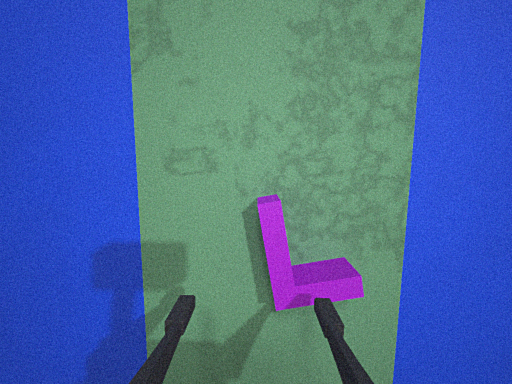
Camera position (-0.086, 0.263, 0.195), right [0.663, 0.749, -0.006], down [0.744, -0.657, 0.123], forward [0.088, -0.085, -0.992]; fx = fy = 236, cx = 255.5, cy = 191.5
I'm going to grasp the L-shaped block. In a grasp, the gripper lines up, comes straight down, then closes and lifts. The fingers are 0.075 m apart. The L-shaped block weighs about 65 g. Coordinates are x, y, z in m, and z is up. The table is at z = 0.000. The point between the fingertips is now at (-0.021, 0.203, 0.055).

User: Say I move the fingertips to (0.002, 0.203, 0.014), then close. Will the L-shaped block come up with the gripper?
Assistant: No
